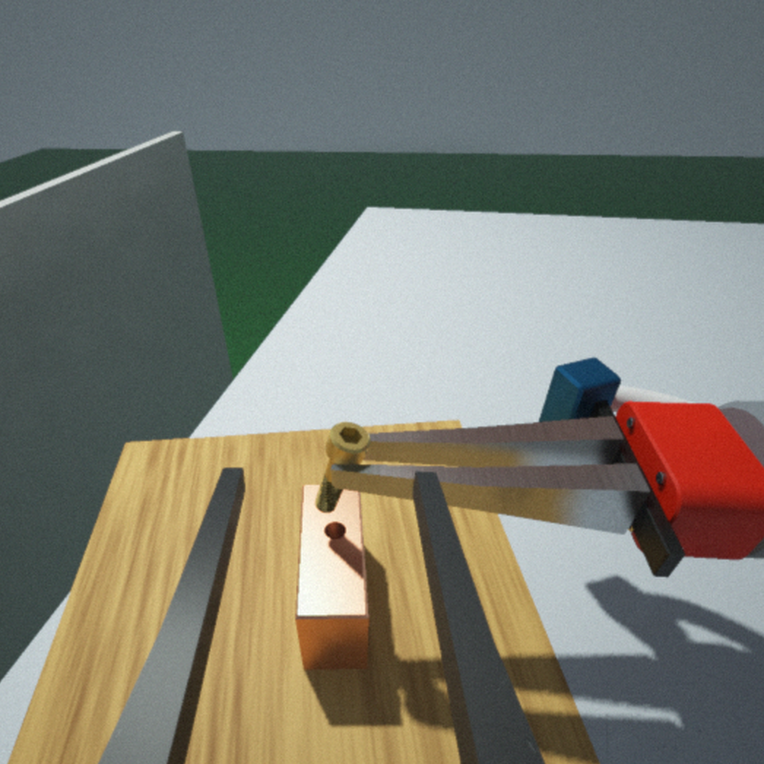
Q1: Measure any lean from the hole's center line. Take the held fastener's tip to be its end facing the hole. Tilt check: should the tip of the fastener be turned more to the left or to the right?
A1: right

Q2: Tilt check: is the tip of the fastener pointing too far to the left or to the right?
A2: left

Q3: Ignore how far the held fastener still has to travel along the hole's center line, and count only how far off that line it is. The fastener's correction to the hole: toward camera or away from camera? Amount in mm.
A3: Toward camera, 1.8 mm.

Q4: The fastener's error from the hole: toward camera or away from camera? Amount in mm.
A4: Away from camera, 1.8 mm.

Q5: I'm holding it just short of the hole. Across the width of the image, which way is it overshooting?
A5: To the left.

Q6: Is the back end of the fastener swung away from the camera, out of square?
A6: No
